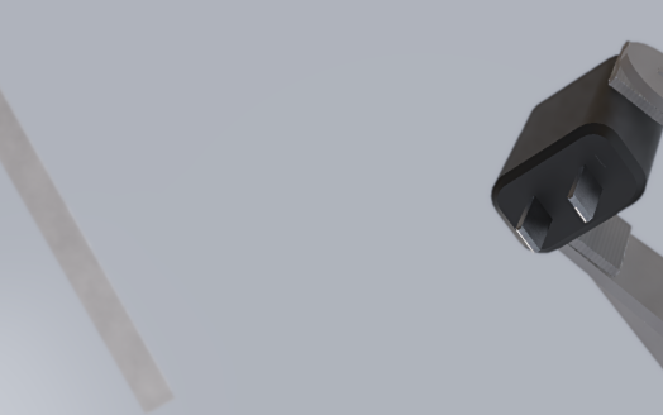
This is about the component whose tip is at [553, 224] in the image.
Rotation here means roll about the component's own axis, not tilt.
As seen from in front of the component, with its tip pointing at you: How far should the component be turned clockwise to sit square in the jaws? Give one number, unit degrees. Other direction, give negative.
-17
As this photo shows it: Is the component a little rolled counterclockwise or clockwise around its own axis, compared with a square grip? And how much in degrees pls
17 degrees clockwise
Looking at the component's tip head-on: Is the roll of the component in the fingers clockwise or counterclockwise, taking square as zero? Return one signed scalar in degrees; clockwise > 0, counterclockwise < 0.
+17
